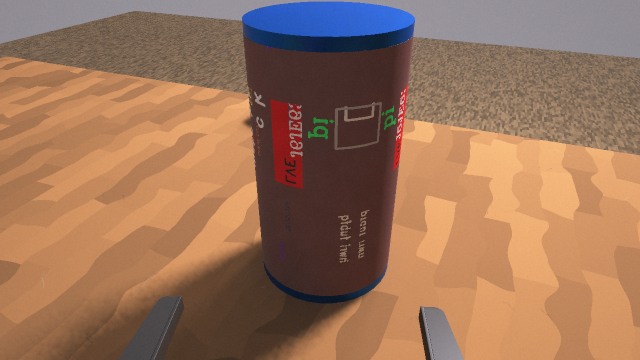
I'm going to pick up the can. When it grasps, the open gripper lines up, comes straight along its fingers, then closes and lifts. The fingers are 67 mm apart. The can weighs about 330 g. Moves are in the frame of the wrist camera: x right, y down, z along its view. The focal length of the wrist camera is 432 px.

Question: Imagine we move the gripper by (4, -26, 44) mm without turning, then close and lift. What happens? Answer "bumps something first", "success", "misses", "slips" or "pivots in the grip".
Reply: misses

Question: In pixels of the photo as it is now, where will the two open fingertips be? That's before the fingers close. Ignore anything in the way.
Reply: (229, 202) and (403, 208)

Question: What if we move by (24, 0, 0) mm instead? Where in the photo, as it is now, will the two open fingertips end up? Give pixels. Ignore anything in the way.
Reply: (268, 301) and (506, 311)
